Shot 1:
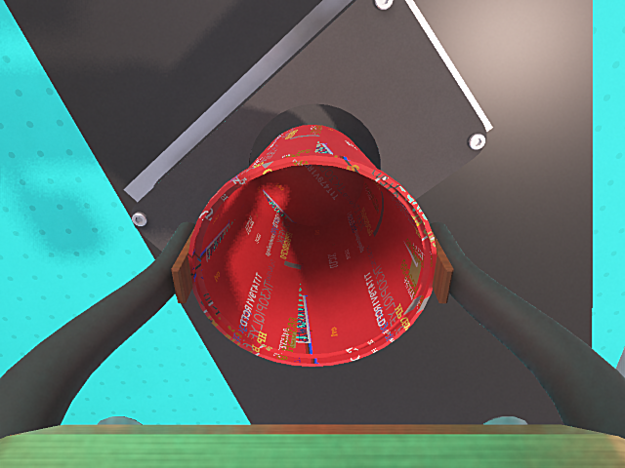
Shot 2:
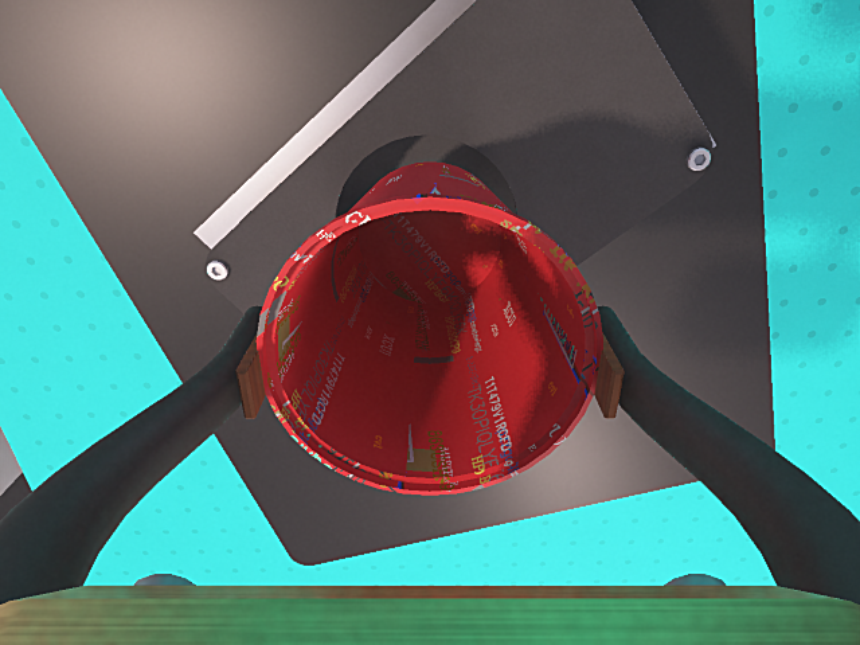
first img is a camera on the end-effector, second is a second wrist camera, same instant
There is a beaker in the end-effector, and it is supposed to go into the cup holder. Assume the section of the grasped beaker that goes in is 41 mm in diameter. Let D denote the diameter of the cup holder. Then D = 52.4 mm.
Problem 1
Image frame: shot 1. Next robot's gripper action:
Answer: It's lined up and straight, so push it straight in.
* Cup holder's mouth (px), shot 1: (315, 171)
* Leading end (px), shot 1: (312, 178)
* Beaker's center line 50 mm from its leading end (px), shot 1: (312, 241)
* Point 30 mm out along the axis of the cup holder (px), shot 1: (316, 201)
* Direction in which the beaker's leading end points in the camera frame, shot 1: [0.00, -0.46, 0.89]
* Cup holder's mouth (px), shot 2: (426, 230)
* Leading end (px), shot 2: (429, 237)
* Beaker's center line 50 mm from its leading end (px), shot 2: (429, 321)
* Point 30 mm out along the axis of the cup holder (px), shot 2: (424, 269)
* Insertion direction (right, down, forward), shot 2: [0.01, -0.46, 0.89]
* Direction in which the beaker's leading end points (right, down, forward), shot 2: [0.00, -0.46, 0.89]
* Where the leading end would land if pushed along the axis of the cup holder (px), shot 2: (430, 229)
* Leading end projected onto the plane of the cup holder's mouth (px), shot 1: (312, 172)

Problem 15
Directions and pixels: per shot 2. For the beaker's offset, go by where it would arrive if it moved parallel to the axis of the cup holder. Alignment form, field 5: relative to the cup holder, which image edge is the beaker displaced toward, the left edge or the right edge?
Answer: Right edge
